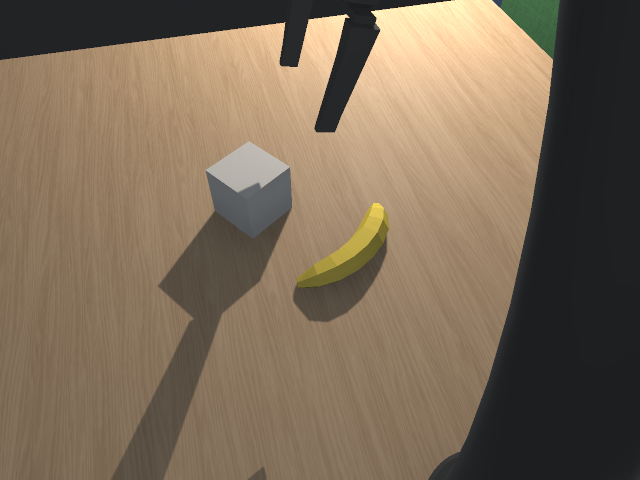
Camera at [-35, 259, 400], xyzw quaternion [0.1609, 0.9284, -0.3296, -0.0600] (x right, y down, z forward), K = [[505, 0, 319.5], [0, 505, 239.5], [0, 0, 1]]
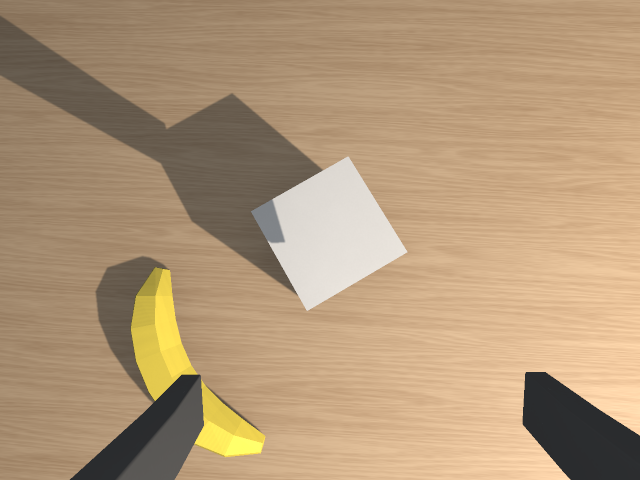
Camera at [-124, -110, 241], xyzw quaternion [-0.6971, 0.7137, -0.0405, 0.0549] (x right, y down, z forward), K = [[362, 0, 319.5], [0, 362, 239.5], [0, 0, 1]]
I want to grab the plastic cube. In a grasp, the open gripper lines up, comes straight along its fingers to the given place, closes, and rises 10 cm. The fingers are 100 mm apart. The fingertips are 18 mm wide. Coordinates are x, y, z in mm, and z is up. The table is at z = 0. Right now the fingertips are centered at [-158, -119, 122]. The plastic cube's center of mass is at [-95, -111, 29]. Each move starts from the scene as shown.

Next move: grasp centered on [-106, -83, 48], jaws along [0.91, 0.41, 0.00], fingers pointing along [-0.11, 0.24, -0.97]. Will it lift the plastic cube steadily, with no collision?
Yes.

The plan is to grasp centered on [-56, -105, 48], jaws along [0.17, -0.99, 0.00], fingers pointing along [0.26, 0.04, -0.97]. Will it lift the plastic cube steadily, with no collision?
No

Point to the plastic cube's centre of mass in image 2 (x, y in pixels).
[328, 239]

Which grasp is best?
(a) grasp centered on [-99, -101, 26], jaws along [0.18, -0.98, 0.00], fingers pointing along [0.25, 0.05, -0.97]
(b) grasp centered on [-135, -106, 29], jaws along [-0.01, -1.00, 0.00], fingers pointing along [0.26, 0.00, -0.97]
(a)

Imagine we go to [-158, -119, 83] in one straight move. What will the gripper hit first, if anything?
Nothing

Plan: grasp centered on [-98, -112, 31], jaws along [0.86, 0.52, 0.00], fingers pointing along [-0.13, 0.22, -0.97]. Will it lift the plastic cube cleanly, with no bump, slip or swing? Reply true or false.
true

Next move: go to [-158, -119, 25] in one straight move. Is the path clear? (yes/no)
yes

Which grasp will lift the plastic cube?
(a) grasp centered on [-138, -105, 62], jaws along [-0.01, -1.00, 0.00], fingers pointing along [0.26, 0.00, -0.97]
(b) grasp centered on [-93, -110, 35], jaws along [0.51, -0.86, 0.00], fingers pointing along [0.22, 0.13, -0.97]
(b)

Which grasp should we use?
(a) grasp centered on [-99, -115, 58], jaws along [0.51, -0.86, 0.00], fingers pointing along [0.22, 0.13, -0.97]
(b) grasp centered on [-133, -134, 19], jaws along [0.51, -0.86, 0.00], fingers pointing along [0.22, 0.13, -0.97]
(a)
